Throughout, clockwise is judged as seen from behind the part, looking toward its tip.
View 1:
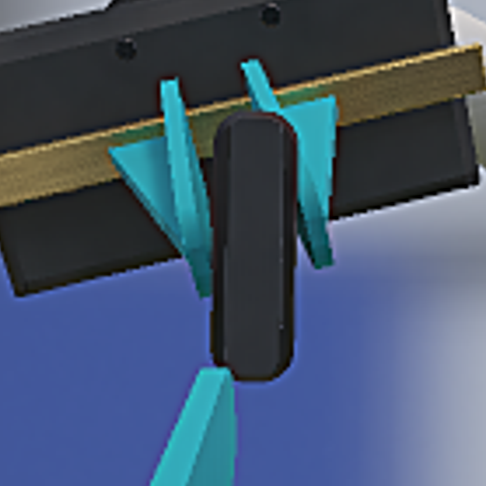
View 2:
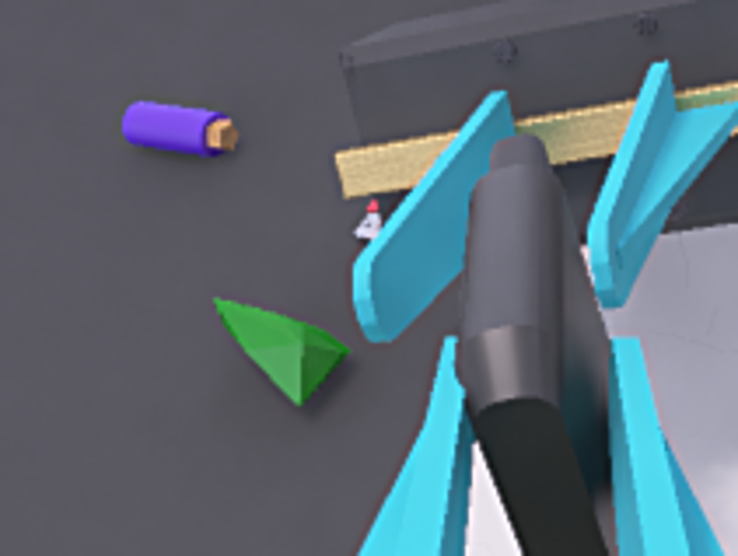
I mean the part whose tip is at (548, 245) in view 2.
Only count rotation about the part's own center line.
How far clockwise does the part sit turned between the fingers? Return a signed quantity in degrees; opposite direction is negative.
-16

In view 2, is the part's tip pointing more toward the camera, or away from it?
Away
